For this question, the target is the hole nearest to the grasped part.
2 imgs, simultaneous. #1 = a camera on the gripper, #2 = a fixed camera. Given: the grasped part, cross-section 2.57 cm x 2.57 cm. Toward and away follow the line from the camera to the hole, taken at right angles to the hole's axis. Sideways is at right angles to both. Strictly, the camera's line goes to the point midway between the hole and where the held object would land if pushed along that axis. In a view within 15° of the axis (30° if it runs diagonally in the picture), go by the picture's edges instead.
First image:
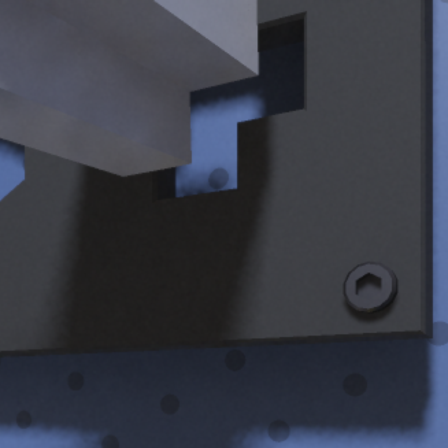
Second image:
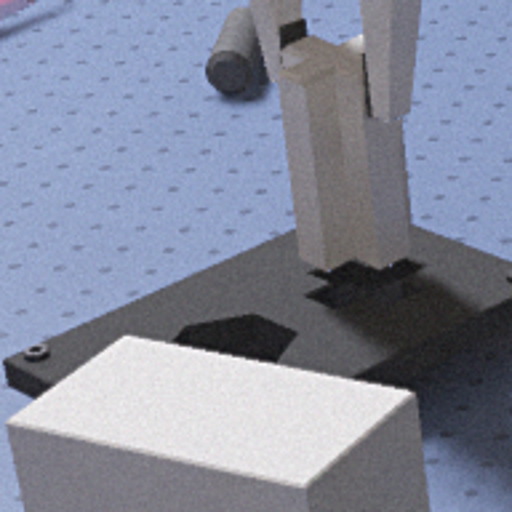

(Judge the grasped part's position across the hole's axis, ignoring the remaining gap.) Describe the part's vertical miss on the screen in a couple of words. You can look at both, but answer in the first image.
Too far down
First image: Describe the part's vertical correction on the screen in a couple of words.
Move it up
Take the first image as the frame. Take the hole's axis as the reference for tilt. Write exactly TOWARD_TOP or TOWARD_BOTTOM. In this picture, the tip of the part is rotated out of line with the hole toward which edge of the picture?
TOWARD_TOP
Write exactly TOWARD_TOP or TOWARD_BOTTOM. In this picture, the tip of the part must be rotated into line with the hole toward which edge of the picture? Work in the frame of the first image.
TOWARD_BOTTOM
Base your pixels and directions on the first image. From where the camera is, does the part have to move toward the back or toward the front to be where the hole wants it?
front
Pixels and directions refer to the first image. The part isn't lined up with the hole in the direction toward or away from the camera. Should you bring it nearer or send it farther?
Nearer
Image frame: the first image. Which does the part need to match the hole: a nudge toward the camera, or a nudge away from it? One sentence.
It needs a nudge toward the camera.
